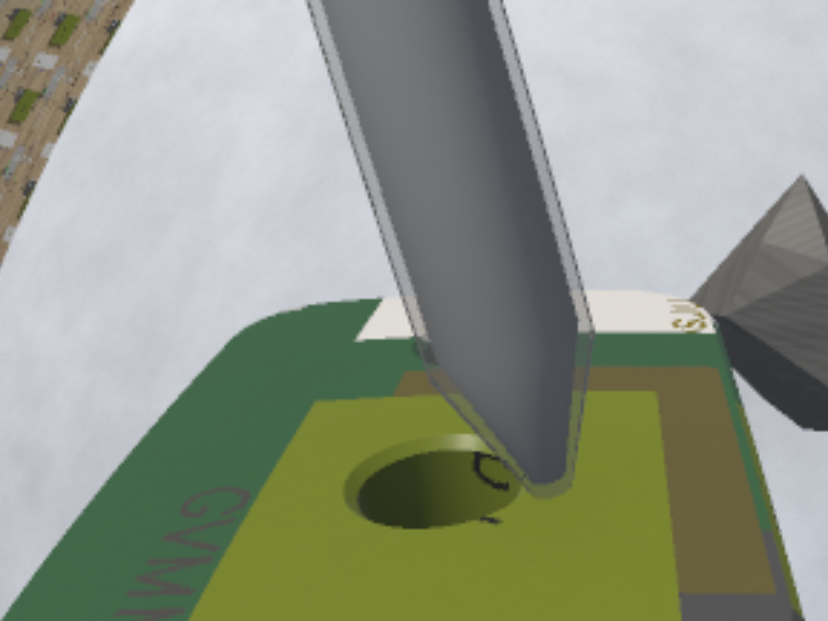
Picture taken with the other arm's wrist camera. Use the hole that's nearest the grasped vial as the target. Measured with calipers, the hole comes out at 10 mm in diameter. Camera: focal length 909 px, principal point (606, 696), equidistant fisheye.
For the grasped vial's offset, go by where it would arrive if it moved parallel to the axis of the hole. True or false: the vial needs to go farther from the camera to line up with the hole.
True
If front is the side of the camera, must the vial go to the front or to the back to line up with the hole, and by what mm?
To the back, 3.6 mm.
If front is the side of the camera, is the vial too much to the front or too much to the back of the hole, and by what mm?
Too much to the front, 3.6 mm.
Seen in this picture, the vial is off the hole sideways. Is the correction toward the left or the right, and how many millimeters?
Toward the left, 6.6 mm
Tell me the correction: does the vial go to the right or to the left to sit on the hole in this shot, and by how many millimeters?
To the left, 6.6 millimeters
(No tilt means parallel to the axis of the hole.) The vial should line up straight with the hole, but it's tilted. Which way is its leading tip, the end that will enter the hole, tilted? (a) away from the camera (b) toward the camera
b
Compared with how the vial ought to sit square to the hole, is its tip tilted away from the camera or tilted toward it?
Toward it
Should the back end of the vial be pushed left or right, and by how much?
Right, 13°
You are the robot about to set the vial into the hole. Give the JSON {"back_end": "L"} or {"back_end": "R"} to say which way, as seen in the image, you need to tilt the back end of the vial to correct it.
{"back_end": "R"}
